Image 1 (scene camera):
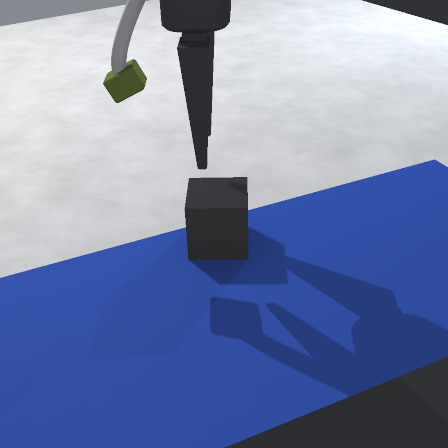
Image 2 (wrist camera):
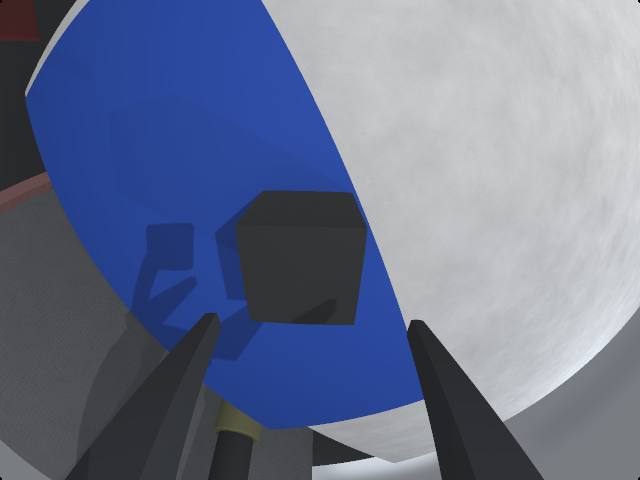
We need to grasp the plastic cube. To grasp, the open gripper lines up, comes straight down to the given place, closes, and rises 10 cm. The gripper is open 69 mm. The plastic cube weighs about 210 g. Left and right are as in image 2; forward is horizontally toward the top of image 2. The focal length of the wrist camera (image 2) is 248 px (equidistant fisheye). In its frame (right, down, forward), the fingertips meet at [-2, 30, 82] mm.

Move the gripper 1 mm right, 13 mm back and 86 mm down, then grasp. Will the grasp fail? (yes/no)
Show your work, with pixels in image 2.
Open fingertips: [267, 243] and [369, 246]
Their height above the table: 17 mm
Way in: a finger hits the plastic cube at [252, 285].
Answer: yes

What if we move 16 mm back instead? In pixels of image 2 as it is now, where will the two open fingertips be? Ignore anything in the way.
[229, 347] and [400, 353]

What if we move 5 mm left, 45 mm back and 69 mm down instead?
[259, 296] and [360, 300]

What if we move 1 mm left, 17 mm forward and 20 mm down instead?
[223, 251] and [399, 257]

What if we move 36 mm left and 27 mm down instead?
[172, 274] and [312, 284]

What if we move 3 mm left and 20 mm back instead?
[225, 352] and [391, 359]

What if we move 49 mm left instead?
[124, 306] and [273, 328]

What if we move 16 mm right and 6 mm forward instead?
[258, 311] and [450, 311]
